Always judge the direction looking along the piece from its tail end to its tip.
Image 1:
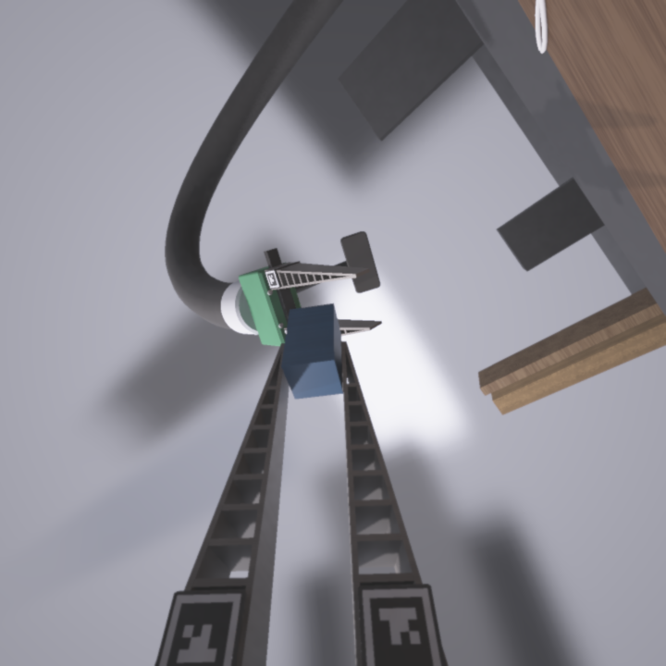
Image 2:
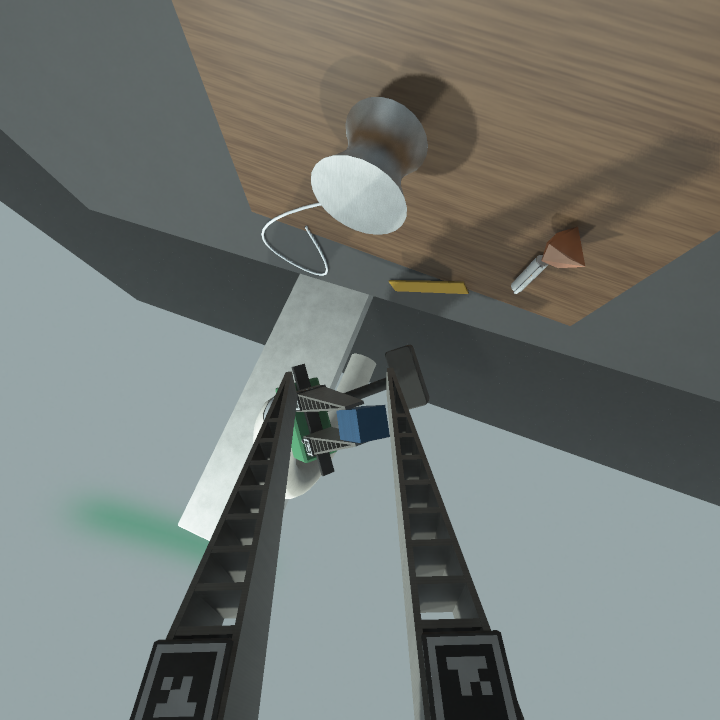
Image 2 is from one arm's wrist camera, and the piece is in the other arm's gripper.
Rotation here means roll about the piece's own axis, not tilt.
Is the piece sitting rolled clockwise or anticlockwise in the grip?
anticlockwise
